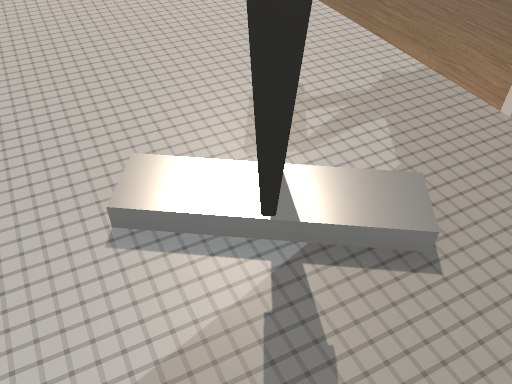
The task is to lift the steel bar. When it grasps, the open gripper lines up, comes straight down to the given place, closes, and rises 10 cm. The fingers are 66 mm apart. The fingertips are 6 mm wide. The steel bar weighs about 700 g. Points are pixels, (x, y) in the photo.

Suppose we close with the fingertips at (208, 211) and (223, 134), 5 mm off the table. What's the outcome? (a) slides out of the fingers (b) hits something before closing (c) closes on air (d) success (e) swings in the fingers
b
